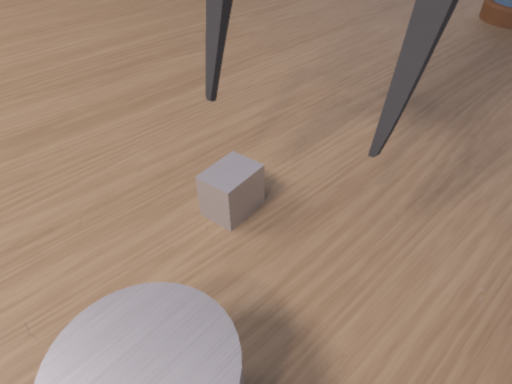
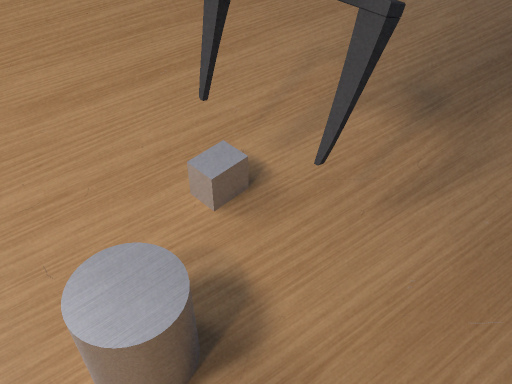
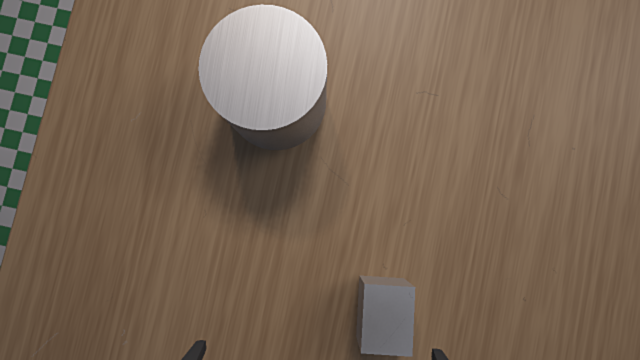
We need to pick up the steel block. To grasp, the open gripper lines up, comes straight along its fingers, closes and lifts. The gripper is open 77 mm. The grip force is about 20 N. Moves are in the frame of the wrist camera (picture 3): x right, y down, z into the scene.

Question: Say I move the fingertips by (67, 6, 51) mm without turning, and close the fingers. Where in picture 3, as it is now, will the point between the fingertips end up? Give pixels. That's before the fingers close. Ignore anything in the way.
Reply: (465, 317)

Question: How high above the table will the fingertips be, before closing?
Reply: 9 mm

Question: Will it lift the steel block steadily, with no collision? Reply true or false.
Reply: false

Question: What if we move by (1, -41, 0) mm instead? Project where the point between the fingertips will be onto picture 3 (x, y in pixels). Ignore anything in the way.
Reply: (321, 229)
